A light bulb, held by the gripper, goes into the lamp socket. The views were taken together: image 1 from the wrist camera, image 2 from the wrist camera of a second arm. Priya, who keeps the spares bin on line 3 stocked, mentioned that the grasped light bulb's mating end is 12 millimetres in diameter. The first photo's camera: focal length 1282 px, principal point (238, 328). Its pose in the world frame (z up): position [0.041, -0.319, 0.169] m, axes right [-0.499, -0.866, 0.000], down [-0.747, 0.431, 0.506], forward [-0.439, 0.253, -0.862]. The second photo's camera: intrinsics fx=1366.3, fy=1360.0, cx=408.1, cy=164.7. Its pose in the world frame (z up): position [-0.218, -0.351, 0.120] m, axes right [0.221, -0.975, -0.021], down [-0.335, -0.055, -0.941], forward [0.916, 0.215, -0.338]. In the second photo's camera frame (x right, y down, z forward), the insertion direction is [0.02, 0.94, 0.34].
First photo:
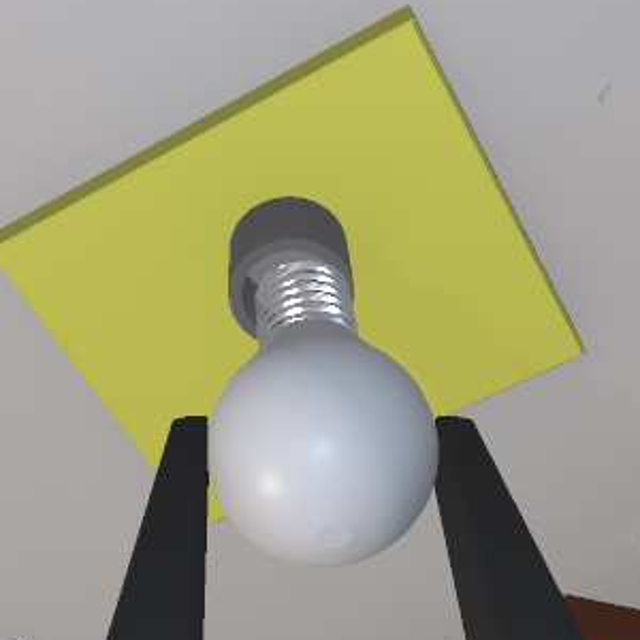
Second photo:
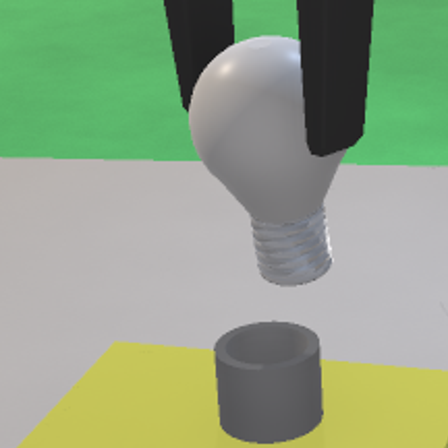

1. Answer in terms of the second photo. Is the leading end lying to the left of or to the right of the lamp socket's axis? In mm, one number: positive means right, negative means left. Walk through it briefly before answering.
Leading end at (296, 267), lamp socket at (267, 344)
Gap along the axis ≈ 11.6 mm
Pushed straight in, it lands at (299, 332)
Its miss has a component of 33.3 px right
Scale that way ≈ 6.27 px/mm
Offset = 33.3 / 6.27 = 5.3 mm
Answer: 5.3
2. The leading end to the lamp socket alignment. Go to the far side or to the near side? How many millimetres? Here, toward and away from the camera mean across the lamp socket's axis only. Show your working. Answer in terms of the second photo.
The second photo: leading end at (296, 267), lamp socket at (267, 344)
The first photo: leading end at (302, 295), lamp socket at (291, 295)
Let g be the gap along the axis, d the offset away from the second photo's camera, and s the offset to the right in the second photo
s ≈ 5.3 mm
In the second photo it looks 11.9 mm out along the axis: 0.89 g + 0.45 d - 0.01 s = 11.9
In the first photo it looks 0.2 mm out along the axis: 0.48 g - 0.63 d - 0.61 s = 0.2
Solving: g = 11.7 mm, d = 3.5 mm
Answer: Near side, 3.5 mm
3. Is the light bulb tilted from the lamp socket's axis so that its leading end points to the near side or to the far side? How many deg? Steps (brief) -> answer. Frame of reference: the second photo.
If it were straight, the light bulb would be seen about 66° from end-on
It's seen about 58° from end-on
Its tail end leans 66 - 58 = 8° to the near side, so its leading end points to the far side
Answer: Far side, 8 degrees
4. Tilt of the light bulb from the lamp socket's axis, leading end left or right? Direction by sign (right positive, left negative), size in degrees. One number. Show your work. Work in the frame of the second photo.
Leading end at (296, 267)
30 mm back along its center line: (268, 97)
If it were straight, that would be at (286, 86)
The difference has a component of 18.7 px left
At about 6.7 px/mm, that's 18.7 / 6.7 = 2.8 mm
Its tail end leans asin(2.8 / 30) = 5° that way, so its leading end points right
Answer: 5
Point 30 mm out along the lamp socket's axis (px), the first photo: (300, 424)
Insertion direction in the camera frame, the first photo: [0.00, -0.51, 0.86]
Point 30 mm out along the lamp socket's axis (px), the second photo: (255, 168)
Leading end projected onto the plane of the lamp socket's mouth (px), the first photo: (298, 252)
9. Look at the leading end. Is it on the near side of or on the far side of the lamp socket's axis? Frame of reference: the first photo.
Near side
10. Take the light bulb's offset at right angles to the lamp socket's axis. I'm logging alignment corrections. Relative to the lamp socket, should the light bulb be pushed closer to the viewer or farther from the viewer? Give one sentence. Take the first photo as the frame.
It should be pushed farther from the viewer.
